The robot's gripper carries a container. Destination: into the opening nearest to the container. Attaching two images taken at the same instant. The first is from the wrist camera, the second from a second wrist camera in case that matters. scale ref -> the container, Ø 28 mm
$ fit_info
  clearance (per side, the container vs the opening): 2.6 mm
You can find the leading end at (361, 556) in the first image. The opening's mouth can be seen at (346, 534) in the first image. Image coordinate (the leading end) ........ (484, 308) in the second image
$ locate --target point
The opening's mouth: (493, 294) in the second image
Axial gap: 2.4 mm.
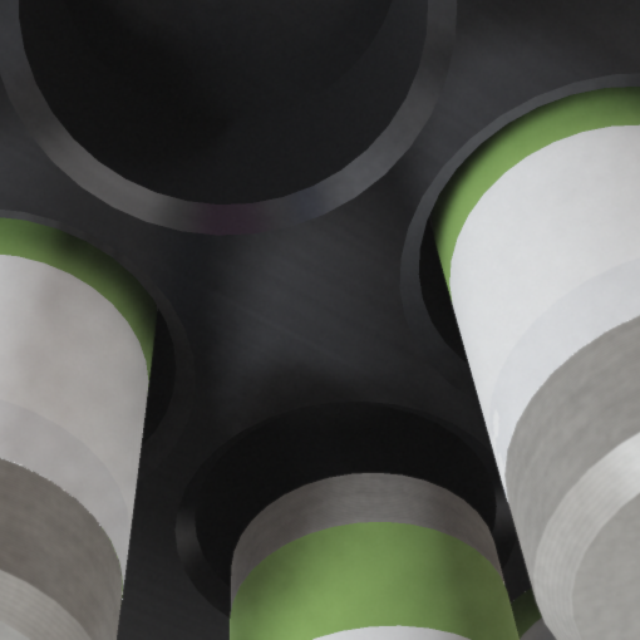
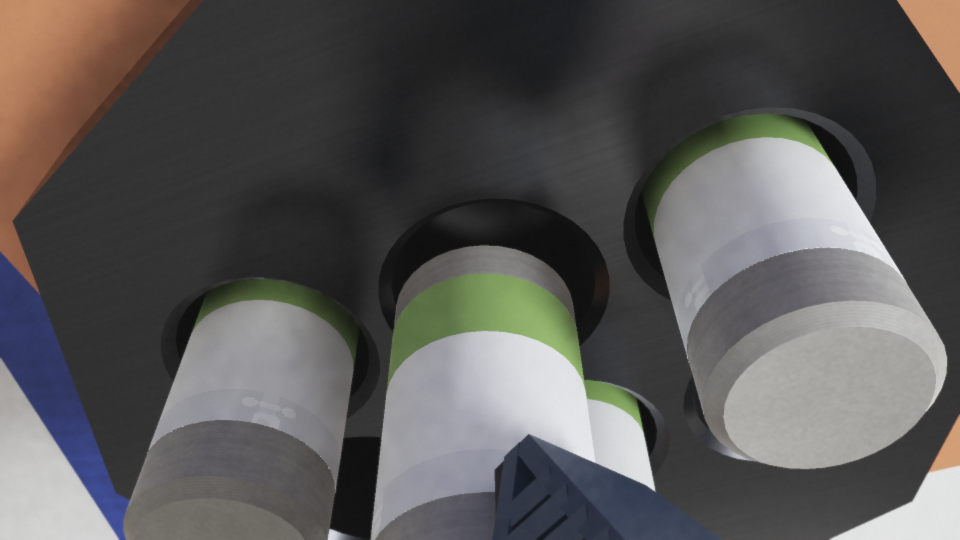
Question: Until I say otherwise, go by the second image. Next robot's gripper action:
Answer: It's lined up and straight, so guide it straight in.

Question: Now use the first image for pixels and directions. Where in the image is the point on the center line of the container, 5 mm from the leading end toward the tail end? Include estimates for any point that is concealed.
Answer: (366, 593)

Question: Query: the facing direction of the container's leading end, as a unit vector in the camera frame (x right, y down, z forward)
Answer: [-0.01, -0.56, 0.83]

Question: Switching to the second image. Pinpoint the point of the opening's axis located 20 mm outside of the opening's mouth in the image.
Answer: (496, 384)

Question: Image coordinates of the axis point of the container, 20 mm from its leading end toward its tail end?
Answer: (485, 401)

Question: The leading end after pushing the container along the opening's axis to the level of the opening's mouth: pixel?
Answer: (484, 298)

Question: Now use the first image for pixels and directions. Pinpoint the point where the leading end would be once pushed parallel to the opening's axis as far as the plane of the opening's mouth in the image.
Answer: (360, 539)
